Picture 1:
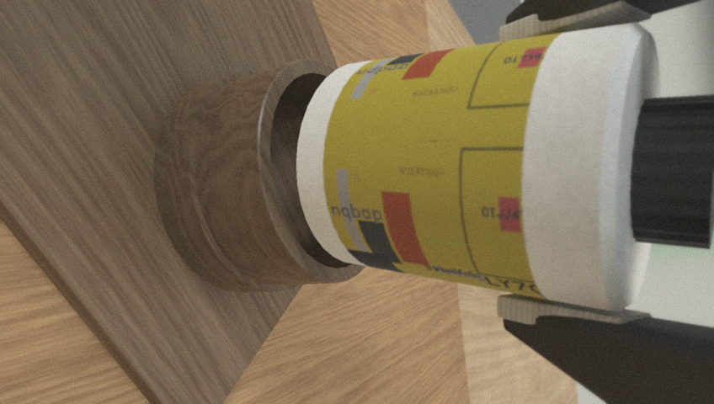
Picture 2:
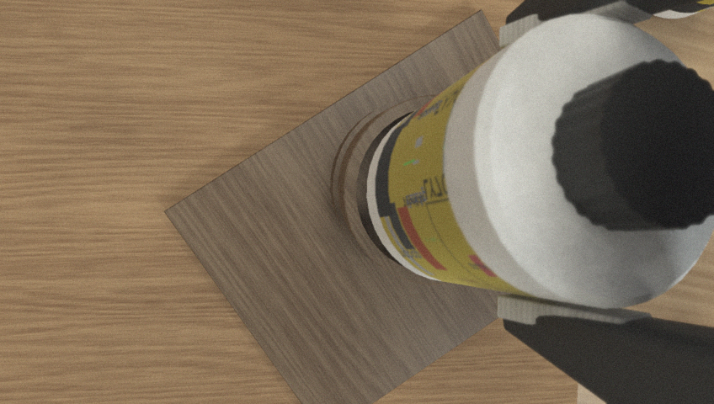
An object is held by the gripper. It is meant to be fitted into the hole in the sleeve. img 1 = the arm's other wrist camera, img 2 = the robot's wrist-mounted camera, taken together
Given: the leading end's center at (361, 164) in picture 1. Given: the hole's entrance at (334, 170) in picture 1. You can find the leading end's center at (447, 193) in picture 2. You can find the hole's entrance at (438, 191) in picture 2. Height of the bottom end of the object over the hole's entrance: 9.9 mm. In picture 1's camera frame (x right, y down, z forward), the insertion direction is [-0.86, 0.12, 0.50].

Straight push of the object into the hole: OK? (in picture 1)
No. Tilt the object's back end 9° up in the image and 10° away from the camera, pivoting on its leading end. Then slide it straight in.
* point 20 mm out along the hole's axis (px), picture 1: (392, 160)
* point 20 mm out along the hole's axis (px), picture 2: (457, 196)
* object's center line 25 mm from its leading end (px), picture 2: (486, 185)
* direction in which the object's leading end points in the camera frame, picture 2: [-0.26, 0.09, 0.96]
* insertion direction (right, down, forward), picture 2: [-0.13, -0.10, 0.99]
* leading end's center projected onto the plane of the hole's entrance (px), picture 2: (439, 191)
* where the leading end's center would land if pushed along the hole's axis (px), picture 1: (334, 169)
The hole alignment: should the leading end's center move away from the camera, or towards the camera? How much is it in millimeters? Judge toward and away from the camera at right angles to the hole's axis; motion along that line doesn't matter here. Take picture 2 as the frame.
0.2 mm towards
